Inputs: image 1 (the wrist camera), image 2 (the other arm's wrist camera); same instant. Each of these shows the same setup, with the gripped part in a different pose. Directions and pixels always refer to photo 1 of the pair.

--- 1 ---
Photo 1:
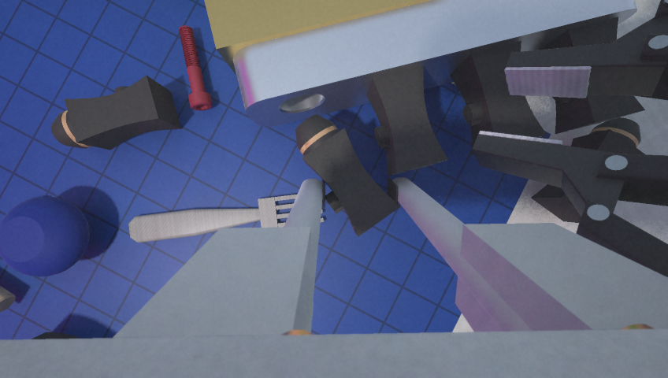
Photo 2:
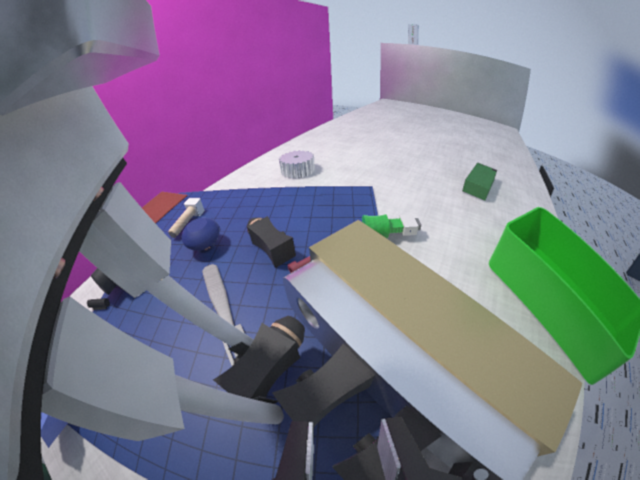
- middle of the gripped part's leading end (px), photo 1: x=306, y=123
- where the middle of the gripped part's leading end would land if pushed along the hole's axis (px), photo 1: x=302, y=105
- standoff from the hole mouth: 9 mm

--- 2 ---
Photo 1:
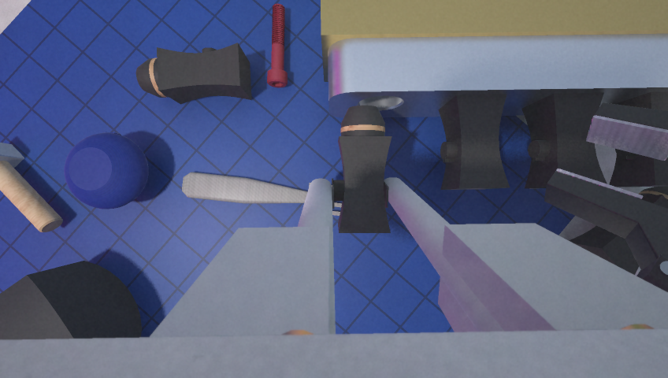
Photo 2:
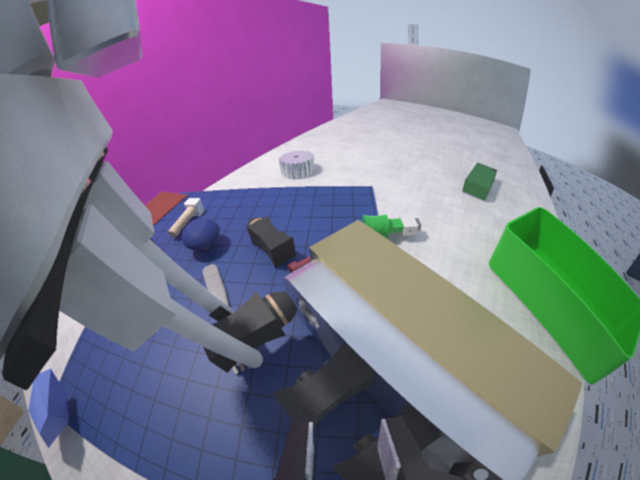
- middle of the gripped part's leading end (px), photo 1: x=362, y=108
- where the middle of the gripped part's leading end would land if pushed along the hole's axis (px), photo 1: x=362, y=99
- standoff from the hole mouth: 5 mm

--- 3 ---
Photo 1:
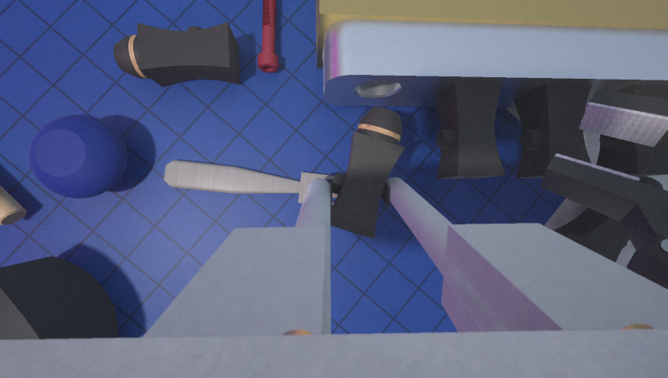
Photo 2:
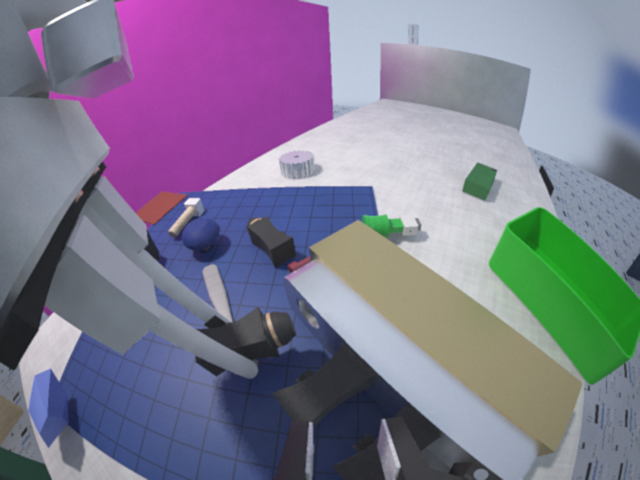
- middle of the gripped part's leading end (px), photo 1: x=385, y=112
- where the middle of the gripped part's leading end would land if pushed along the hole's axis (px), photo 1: x=385, y=86
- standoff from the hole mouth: 13 mm
